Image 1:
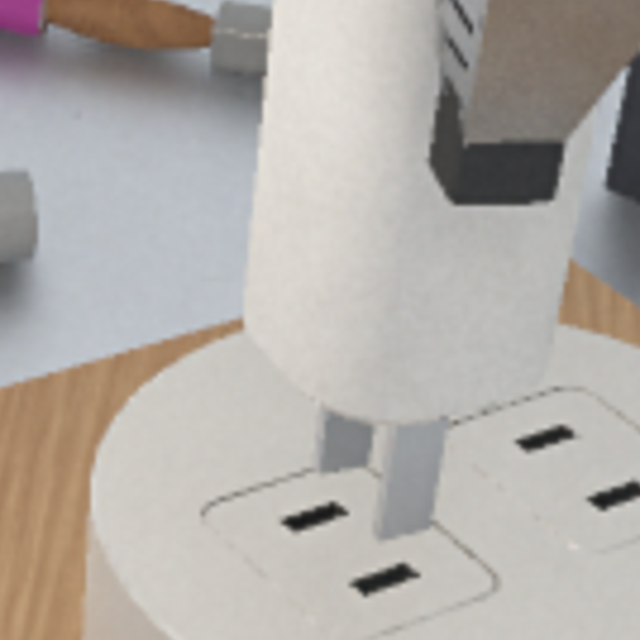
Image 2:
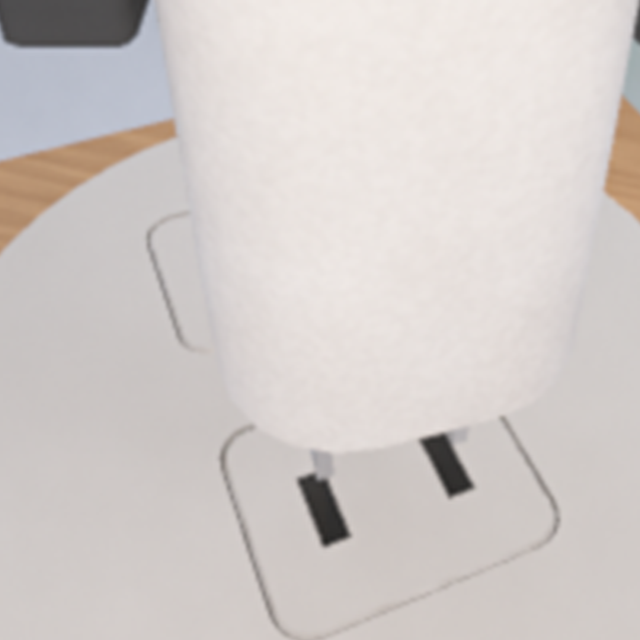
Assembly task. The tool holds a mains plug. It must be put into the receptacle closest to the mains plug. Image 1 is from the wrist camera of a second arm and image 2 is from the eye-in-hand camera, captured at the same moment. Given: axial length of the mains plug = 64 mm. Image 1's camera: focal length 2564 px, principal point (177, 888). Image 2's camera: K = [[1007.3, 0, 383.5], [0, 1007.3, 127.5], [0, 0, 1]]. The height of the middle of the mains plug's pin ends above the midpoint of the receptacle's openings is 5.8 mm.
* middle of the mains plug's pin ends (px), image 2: (384, 433)
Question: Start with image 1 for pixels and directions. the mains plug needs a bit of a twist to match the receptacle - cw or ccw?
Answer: ccw
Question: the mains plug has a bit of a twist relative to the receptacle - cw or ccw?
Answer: cw
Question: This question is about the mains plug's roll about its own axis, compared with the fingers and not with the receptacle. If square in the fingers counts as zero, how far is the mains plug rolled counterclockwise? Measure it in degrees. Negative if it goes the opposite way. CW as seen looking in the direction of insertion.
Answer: 16
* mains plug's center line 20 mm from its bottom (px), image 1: (394, 335)
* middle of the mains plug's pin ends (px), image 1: (370, 501)
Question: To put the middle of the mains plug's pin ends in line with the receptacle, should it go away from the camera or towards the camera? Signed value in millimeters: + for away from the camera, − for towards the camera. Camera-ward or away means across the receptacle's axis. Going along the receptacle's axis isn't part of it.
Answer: -0.6
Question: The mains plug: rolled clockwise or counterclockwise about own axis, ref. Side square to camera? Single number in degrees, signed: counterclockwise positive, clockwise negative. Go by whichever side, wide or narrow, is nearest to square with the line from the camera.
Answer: 35
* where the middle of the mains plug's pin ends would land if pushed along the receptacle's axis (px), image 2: (384, 468)
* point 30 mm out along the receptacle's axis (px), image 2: (386, 269)
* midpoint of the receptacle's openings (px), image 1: (349, 547)
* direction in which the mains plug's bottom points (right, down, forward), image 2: [0.00, 0.77, 0.63]
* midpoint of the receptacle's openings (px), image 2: (385, 483)
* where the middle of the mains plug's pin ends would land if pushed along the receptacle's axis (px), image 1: (363, 546)
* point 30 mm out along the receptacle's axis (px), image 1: (385, 300)
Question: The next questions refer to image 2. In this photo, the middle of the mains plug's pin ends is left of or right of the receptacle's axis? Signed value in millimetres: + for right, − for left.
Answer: -0.1
